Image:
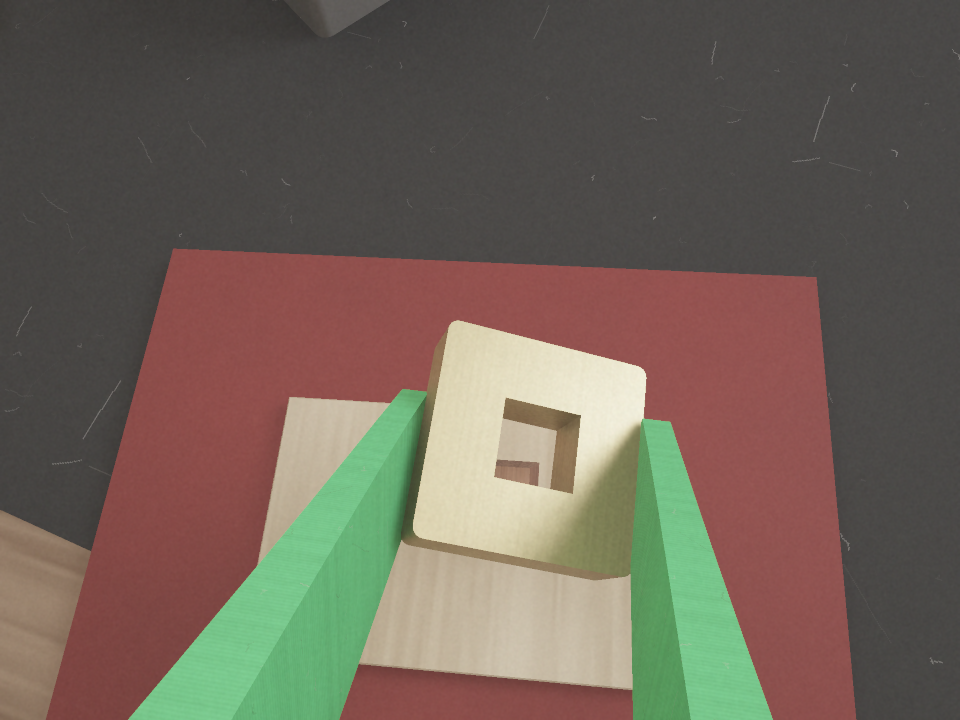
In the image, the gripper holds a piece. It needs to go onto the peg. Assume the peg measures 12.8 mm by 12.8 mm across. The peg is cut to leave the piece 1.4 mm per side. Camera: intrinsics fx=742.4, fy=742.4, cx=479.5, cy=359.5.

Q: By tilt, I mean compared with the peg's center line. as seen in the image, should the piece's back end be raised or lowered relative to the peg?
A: it should be raised.
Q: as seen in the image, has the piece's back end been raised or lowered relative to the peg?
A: it's been lowered.
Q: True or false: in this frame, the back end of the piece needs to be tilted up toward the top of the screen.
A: True
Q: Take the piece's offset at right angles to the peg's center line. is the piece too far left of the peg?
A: no
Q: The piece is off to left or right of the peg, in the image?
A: Right
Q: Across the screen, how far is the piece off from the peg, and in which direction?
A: 2.1 mm to the right
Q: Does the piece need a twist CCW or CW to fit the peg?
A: It needs a 4° twist CCW.
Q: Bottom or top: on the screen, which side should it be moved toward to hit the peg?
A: bottom
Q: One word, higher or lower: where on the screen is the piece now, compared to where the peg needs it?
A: higher
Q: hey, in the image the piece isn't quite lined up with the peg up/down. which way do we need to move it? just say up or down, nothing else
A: down
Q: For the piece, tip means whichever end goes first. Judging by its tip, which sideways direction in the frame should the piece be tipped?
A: Right
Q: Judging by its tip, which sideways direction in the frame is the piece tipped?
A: Left
